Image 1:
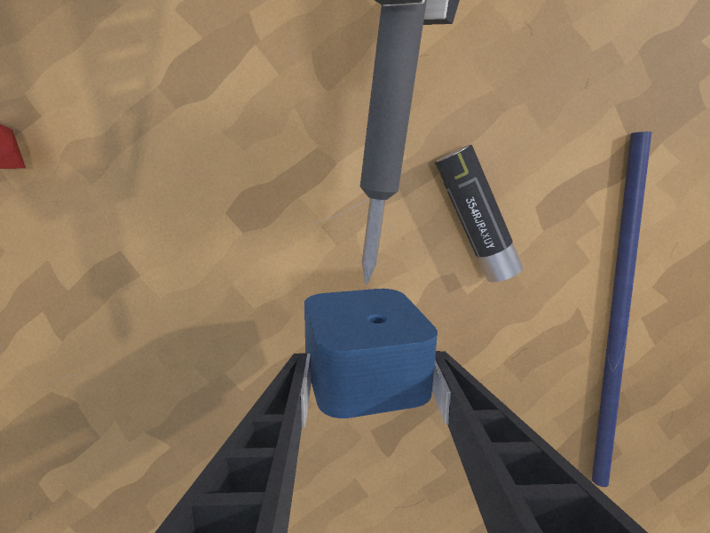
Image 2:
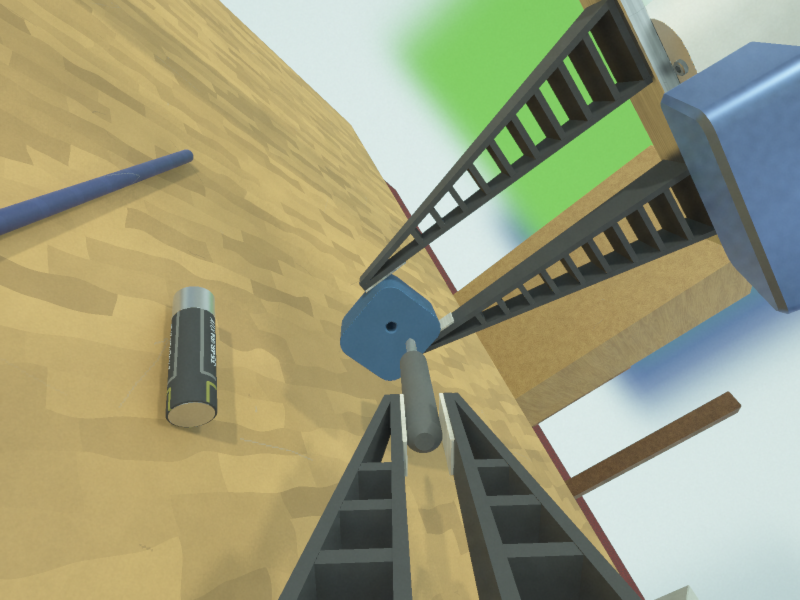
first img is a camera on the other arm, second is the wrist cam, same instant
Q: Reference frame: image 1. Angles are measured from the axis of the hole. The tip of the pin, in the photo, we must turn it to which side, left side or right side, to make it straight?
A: right

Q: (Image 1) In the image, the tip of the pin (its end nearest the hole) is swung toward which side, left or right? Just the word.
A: left

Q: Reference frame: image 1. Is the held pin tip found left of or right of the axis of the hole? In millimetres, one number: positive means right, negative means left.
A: -2.9

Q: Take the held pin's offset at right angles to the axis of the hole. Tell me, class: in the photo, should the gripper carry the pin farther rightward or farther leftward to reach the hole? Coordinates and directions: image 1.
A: It should carry it farther rightward.
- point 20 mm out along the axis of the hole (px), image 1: (379, 243)
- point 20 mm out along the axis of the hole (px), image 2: (395, 350)
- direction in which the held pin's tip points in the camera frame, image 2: [-0.03, -0.26, 0.96]
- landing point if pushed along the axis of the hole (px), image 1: (365, 327)
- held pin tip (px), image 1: (366, 283)
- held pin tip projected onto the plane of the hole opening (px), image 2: (406, 326)

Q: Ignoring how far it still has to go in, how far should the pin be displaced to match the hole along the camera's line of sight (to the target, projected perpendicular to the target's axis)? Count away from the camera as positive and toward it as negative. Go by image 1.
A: +5.1 mm

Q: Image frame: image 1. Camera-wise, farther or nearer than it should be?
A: Nearer
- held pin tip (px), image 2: (409, 338)
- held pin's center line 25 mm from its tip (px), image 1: (380, 176)
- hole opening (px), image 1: (376, 318)
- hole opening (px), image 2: (391, 327)
